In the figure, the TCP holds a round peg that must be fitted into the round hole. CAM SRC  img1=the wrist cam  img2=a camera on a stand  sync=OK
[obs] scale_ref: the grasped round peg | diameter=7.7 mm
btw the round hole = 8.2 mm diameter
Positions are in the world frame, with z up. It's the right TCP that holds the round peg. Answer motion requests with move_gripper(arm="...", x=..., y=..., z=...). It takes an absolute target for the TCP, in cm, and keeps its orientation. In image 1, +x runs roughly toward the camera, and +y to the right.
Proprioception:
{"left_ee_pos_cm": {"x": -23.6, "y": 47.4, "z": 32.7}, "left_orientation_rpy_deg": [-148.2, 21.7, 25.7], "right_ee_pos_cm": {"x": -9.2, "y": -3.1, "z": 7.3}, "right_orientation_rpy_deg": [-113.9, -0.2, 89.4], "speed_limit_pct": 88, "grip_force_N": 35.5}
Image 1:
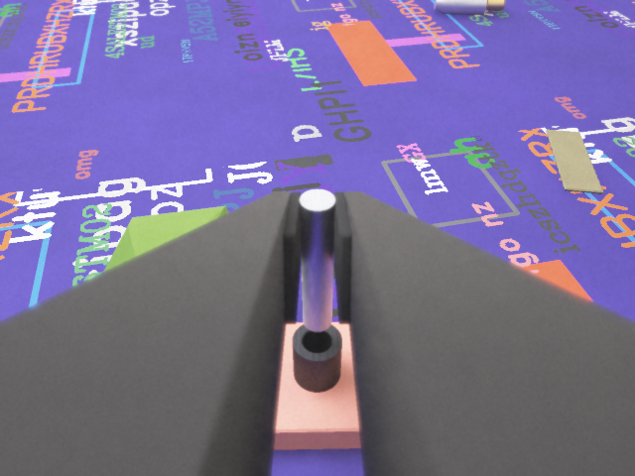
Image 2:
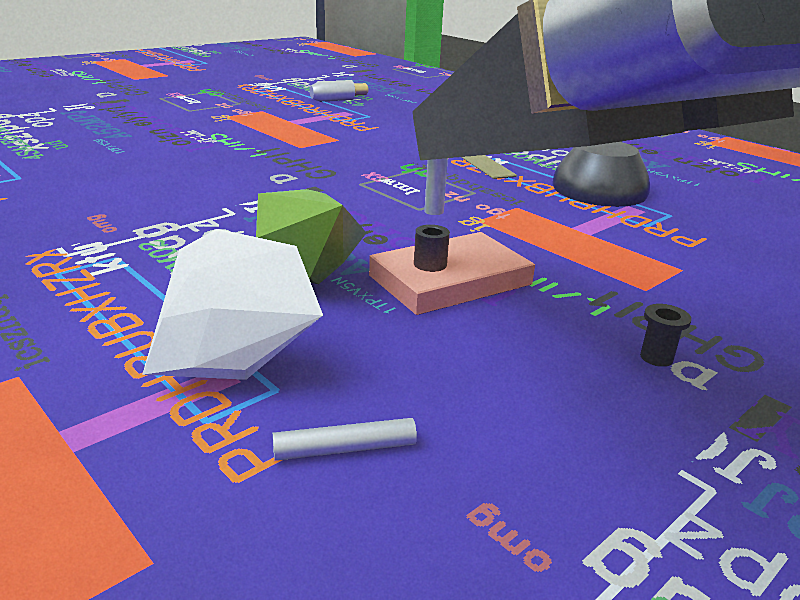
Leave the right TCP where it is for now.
move_gripper(arm="right", x=-9.2, y=-3.1, z=7.3)

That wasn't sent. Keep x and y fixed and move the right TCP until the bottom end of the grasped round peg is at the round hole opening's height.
move_gripper(arm="right", x=-9.2, y=-3.1, z=6.5)

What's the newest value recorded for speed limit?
88%
